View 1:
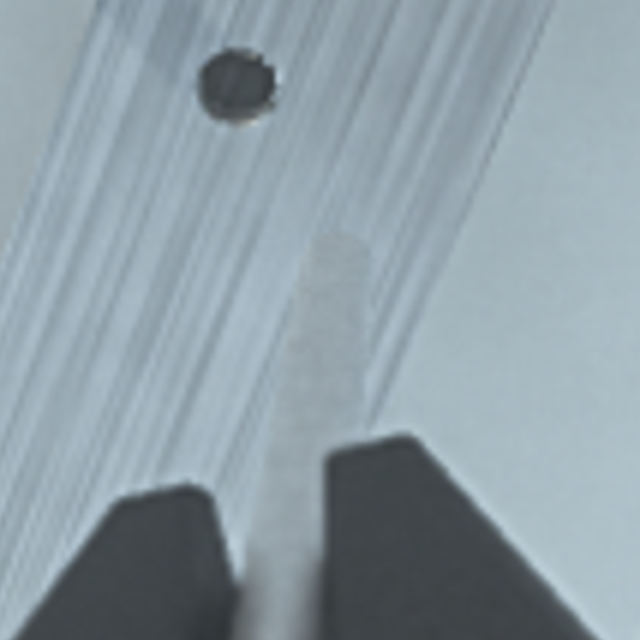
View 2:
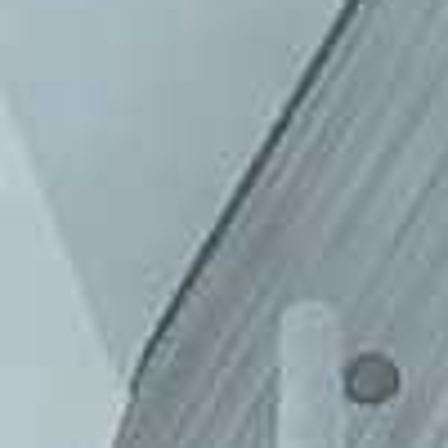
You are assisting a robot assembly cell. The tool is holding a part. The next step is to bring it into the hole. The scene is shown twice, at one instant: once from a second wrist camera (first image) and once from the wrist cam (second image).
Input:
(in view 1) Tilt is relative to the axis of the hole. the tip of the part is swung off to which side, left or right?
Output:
right
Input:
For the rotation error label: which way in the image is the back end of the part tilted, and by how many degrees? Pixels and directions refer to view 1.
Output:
Left, 2°
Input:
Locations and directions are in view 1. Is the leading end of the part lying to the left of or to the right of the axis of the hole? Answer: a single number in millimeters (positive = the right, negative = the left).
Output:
8.6
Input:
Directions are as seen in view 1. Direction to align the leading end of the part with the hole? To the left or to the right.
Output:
left
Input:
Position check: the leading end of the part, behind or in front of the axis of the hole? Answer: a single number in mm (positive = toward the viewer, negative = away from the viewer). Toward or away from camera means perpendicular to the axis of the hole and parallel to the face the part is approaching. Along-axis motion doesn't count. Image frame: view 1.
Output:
-8.4
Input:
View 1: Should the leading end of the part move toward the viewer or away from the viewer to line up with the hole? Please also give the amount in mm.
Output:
toward, 8.4 mm
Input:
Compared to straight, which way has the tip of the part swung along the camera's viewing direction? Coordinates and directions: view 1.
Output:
Away from the camera
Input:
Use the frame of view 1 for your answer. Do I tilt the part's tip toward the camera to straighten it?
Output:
Yes.
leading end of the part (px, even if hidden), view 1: (336, 265)
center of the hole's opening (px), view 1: (237, 87)
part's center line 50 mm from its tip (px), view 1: (297, 579)
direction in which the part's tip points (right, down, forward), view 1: [-0.07, -0.18, 0.98]
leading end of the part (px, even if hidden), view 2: (310, 323)
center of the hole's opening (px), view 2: (370, 380)
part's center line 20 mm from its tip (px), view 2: (311, 420)
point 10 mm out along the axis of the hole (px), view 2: (373, 417)
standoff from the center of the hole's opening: 12.4 mm
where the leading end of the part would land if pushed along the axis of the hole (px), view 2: (310, 283)
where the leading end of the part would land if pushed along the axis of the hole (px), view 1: (339, 204)
